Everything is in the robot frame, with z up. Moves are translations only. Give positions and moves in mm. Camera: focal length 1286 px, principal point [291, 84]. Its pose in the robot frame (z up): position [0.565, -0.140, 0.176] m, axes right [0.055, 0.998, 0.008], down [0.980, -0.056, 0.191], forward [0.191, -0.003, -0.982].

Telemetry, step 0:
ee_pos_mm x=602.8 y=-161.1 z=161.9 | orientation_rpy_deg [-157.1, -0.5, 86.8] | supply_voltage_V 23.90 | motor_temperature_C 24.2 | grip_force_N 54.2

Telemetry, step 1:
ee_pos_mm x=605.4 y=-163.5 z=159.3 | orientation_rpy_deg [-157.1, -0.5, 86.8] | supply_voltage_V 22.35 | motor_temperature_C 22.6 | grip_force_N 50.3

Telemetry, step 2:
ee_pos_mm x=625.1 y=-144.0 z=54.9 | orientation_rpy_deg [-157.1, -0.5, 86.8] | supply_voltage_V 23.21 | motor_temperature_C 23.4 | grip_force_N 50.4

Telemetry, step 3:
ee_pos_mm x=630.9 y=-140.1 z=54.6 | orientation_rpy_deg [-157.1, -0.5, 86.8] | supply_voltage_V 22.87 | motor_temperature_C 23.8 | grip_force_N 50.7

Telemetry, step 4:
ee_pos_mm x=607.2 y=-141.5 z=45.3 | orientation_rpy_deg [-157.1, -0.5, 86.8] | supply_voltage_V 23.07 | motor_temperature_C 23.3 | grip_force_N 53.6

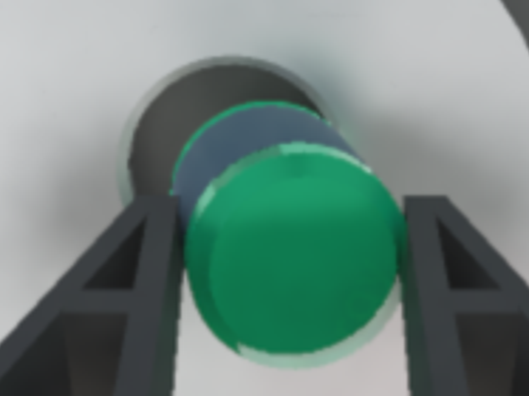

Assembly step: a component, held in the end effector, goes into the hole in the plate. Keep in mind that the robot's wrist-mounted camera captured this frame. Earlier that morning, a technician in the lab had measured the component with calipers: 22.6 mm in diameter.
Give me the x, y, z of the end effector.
x=607.2 y=-141.5 z=45.3

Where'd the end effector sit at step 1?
x=605.4 y=-163.5 z=159.3

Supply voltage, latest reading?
23.07 V
